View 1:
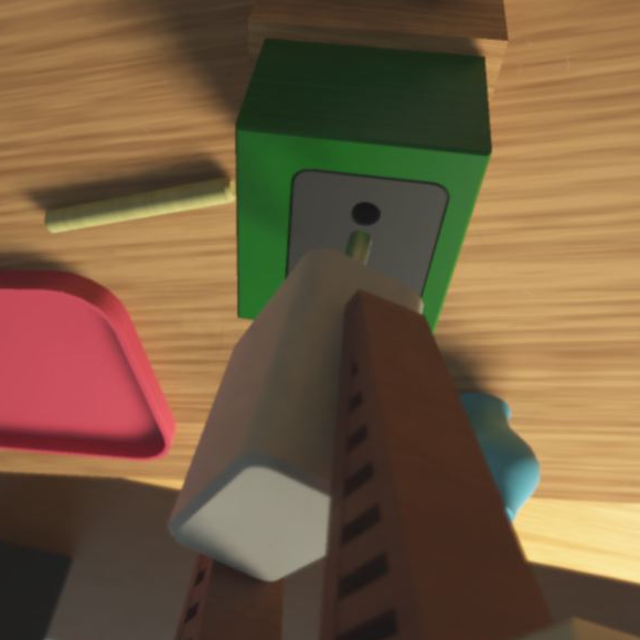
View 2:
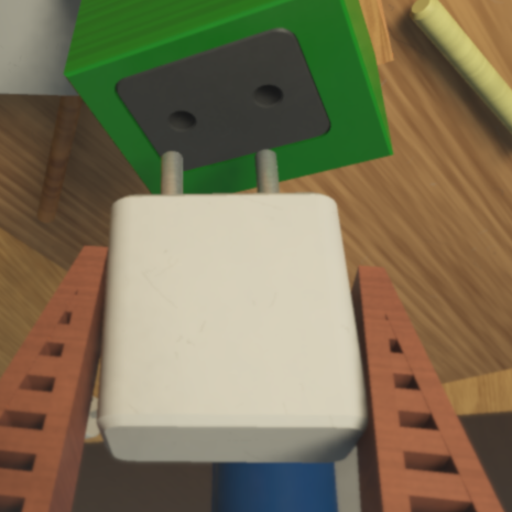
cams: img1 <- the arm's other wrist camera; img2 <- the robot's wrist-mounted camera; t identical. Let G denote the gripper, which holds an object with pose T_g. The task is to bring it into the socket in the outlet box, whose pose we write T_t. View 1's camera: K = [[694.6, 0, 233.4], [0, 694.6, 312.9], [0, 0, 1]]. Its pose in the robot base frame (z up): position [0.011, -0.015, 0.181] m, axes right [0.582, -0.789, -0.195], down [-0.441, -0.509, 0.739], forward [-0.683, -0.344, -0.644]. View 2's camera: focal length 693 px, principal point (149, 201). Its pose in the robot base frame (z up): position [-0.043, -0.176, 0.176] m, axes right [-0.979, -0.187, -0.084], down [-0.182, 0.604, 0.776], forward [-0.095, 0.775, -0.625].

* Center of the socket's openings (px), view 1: (359, 248)
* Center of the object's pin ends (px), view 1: (337, 265)
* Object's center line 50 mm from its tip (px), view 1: (275, 485)
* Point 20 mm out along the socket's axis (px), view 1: (350, 318)
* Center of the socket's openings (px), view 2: (223, 109)
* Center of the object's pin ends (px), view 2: (218, 155)
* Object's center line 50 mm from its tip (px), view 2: (228, 395)
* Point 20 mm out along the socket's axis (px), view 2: (221, 182)
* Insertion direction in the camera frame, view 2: [0.08, -0.78, 0.63]
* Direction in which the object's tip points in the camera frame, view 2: [0.02, -0.82, 0.57]
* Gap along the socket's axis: 8.6 mm
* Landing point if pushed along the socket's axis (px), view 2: (219, 125)
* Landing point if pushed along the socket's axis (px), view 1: (341, 236)

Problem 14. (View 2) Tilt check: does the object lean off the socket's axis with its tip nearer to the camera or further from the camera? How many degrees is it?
Nearer, 4 degrees

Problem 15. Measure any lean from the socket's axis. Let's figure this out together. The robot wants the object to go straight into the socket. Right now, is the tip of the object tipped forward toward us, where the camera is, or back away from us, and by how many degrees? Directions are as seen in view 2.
Forward toward us, 4 degrees.

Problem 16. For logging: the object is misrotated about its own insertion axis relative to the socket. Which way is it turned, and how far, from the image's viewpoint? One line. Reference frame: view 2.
clockwise 23 degrees

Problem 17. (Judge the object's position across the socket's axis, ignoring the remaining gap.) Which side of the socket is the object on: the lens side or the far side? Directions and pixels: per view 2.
the far side

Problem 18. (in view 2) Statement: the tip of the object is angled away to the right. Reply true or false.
false

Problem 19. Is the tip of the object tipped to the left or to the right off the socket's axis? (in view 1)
Right

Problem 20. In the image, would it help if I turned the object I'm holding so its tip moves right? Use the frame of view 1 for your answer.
No
